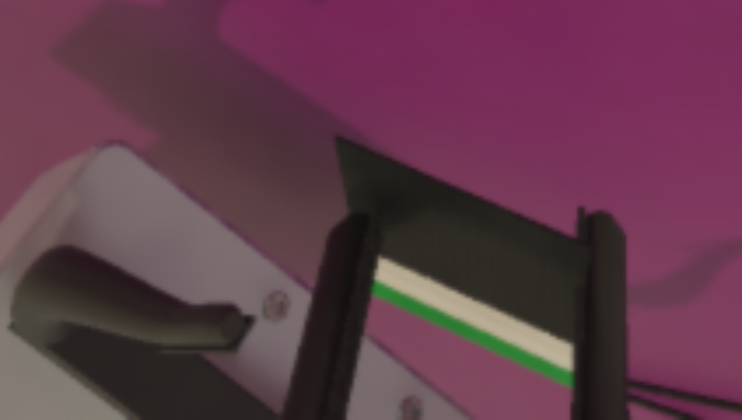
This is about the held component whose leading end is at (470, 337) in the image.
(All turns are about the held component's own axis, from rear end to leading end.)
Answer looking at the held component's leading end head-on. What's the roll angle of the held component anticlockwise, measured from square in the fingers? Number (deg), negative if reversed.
+22
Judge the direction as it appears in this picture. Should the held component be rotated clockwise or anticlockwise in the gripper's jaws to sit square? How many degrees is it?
22° anticlockwise
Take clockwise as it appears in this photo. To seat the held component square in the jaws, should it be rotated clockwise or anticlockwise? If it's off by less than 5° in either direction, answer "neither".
anticlockwise
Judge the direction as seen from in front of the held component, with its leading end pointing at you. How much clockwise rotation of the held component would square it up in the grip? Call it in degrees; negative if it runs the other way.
+22
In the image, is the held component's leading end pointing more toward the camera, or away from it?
away
